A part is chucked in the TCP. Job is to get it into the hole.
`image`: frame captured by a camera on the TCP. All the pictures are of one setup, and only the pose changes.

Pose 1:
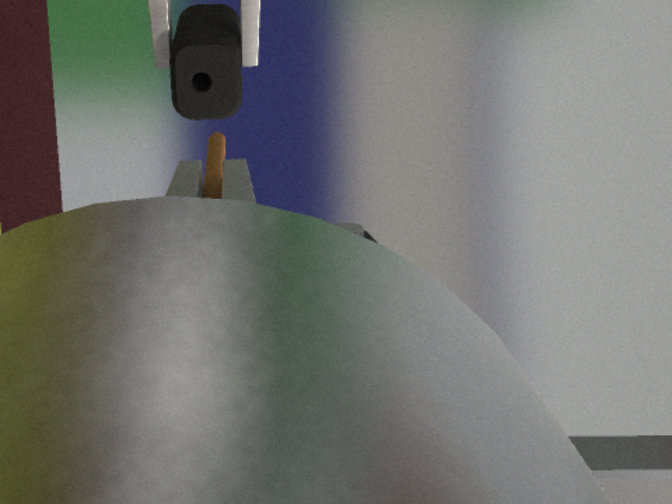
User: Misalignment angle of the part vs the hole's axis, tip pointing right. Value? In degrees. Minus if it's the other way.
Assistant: 1
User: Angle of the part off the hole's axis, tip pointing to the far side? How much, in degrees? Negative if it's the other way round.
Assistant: 10
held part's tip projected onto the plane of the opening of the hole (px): (218, 102)
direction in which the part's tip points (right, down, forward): [0.03, -0.24, 0.97]

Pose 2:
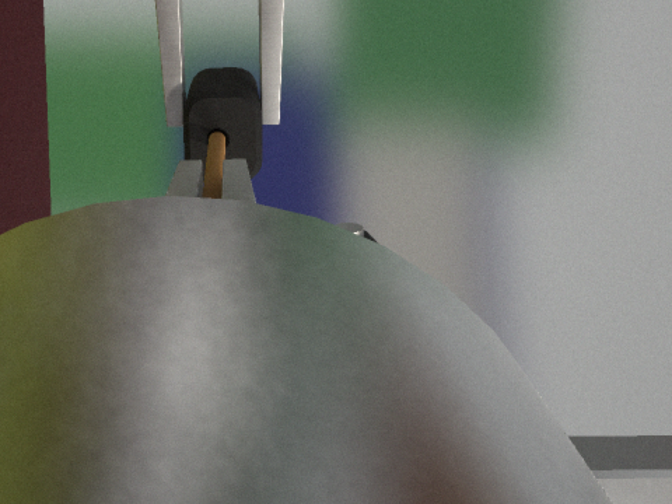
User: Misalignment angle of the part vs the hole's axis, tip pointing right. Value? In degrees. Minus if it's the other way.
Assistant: 0
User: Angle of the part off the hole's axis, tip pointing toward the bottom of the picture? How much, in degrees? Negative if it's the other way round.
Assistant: 0
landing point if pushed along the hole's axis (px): (217, 139)
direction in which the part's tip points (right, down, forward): [0.03, -0.24, 0.97]

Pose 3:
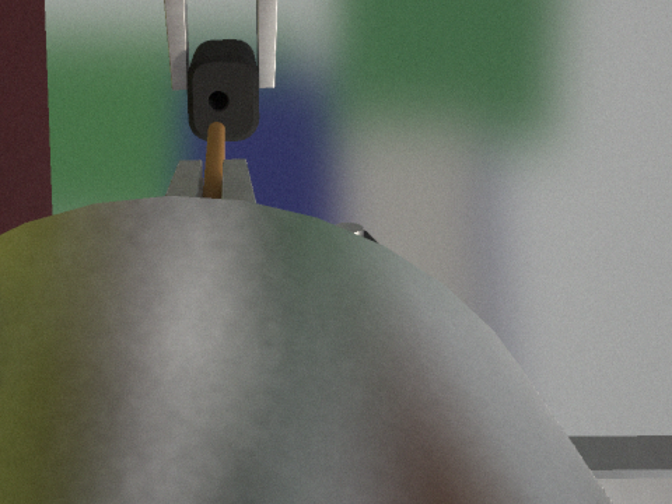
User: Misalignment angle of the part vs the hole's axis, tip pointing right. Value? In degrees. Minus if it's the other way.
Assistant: 0
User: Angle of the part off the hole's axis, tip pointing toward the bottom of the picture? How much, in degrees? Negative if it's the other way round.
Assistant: -4
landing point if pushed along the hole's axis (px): (218, 111)
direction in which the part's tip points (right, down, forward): [0.03, -0.30, 0.95]

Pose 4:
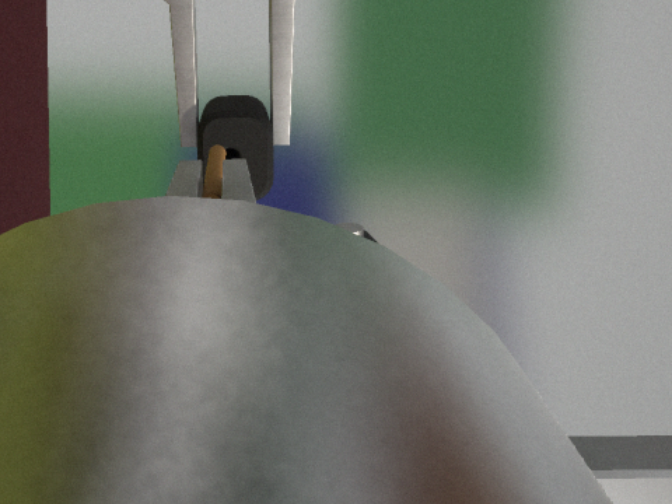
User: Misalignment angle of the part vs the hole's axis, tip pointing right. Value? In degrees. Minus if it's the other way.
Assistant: 0
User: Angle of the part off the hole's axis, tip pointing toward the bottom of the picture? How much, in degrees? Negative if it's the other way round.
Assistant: 0
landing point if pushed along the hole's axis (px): (218, 148)
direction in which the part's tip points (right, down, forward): [0.03, -0.16, 0.99]

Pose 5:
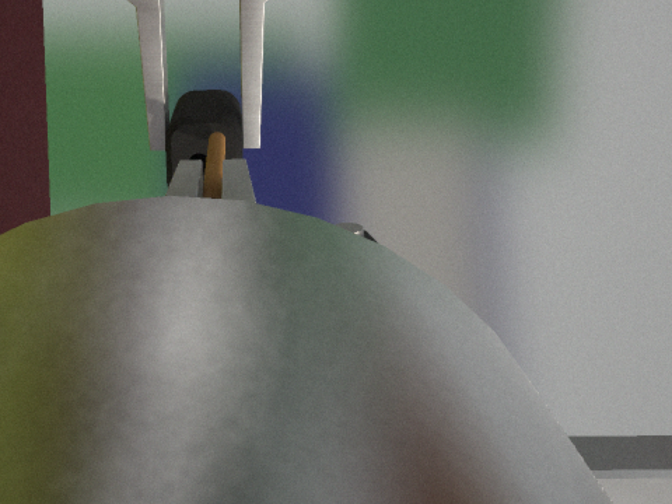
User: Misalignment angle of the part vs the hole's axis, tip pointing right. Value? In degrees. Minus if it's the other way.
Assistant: 0
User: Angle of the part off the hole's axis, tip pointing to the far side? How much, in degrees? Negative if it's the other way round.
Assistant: 0
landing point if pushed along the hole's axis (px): (217, 136)
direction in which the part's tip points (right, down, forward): [0.03, -0.24, 0.97]

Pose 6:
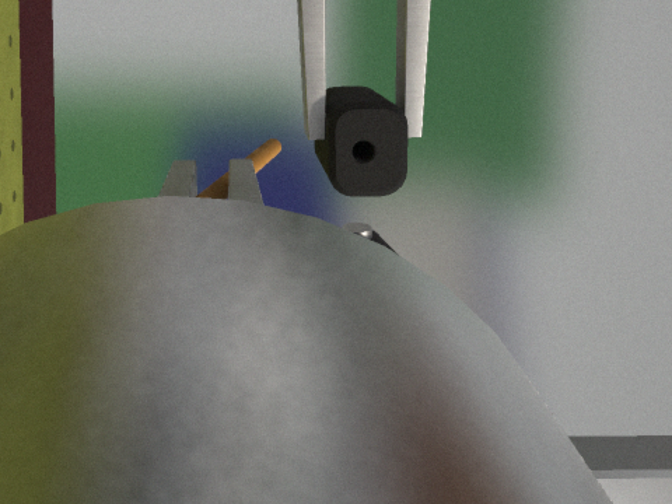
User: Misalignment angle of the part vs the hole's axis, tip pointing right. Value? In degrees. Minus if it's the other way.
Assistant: 18
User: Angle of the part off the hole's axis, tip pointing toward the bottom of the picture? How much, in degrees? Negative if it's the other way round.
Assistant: -2
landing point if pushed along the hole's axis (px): (273, 144)
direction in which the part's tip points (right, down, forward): [0.33, -0.20, 0.92]

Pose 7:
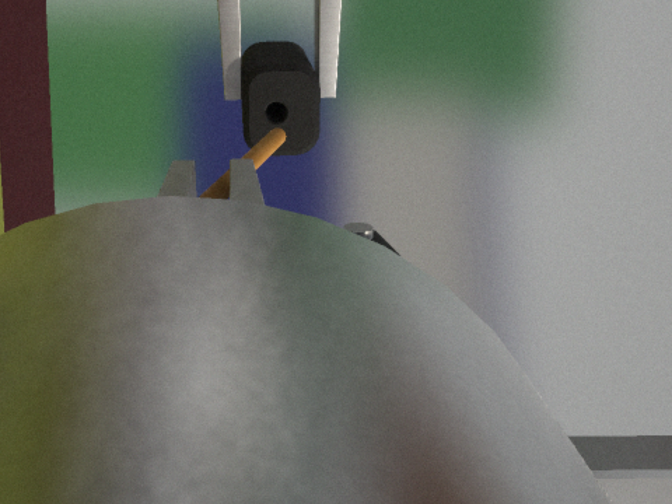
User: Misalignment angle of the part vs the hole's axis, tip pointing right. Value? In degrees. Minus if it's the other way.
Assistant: 19
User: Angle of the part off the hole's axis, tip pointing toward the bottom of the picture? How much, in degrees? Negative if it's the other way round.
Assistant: -1
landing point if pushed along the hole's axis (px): (276, 126)
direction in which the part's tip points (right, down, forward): [0.35, -0.26, 0.90]

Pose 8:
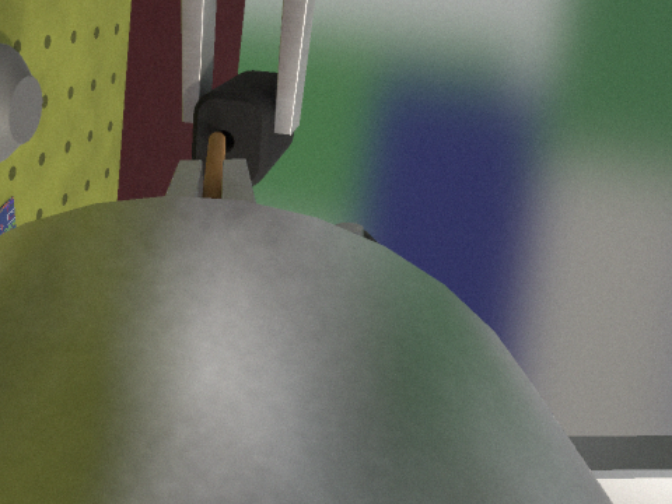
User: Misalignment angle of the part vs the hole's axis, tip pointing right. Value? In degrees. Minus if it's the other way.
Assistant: -15
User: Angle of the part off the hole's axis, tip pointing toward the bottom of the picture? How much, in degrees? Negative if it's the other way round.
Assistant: 0
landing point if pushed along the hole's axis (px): (217, 139)
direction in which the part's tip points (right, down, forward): [0.03, -0.24, 0.97]
